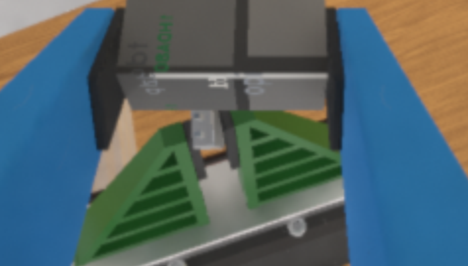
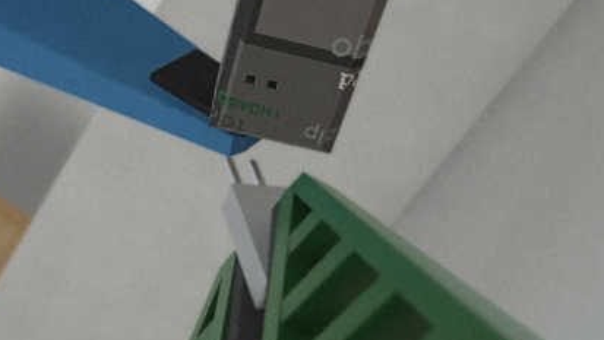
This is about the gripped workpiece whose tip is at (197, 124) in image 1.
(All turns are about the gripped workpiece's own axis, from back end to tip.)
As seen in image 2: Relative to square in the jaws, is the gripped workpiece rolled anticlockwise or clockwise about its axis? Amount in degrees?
anticlockwise, 13°

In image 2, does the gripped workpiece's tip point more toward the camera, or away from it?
away

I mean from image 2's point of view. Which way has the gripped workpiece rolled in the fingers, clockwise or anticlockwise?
anticlockwise

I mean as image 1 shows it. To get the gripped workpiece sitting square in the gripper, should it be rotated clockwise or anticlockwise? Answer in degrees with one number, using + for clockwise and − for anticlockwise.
-13

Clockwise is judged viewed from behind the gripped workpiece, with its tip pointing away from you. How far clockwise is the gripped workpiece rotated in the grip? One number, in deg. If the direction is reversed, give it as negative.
-13
